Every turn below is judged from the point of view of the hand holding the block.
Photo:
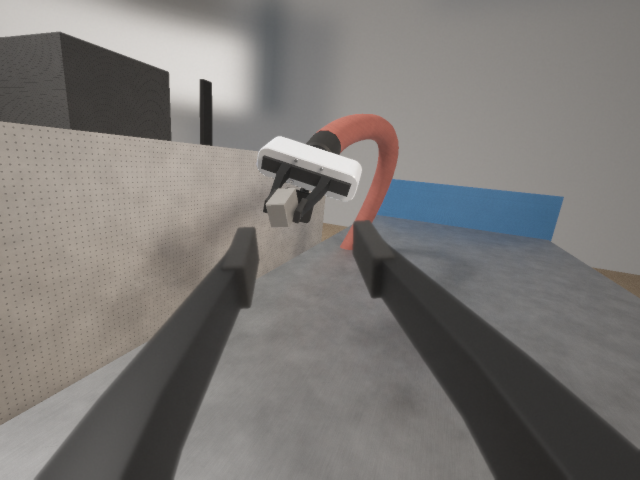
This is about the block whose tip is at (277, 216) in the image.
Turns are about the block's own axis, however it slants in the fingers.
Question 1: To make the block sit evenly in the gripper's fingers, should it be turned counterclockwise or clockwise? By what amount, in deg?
Counterclockwise, 22°
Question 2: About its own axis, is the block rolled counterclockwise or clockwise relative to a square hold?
Clockwise
